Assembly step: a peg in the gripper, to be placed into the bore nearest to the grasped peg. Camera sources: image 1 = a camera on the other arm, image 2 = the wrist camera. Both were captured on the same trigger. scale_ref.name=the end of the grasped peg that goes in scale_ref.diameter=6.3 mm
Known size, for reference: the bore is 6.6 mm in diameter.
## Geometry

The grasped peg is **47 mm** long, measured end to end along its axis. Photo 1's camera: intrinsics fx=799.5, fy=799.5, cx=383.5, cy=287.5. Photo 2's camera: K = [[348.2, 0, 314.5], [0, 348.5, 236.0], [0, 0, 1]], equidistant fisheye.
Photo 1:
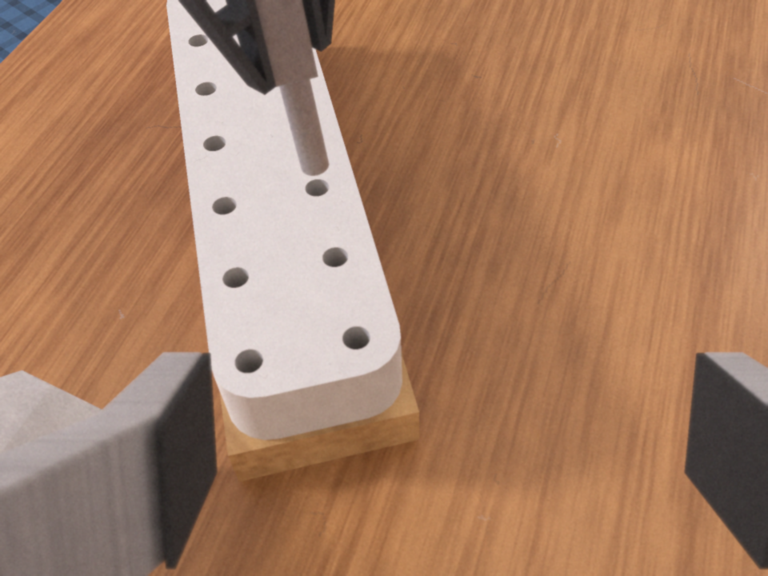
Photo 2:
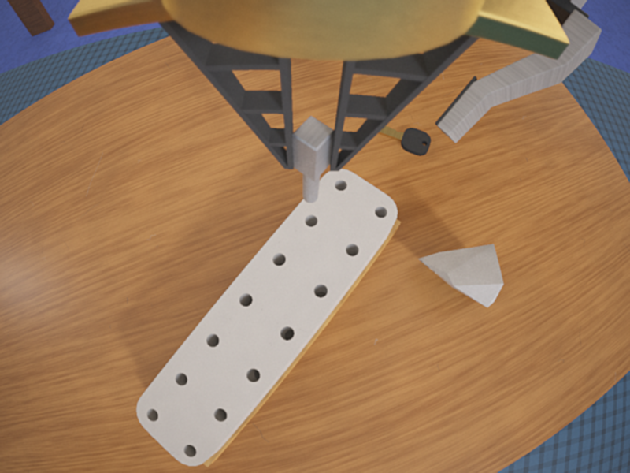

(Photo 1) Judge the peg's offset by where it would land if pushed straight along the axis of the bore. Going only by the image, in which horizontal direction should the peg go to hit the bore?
Rightward
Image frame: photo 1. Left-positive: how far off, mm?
1.8 mm
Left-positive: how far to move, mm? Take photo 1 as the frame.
-1.8 mm
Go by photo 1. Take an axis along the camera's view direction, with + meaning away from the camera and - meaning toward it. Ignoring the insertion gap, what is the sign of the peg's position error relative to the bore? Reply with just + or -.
+
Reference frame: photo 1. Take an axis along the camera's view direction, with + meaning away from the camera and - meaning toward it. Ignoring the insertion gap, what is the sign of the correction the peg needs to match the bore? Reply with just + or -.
-
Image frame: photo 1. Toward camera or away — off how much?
0.9 mm away from the camera.
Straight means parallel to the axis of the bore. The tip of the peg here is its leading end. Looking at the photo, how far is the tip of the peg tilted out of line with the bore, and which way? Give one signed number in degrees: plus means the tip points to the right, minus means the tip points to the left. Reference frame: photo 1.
4.1°
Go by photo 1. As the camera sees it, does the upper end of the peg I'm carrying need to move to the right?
Yes
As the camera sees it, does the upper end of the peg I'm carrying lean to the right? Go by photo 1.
No
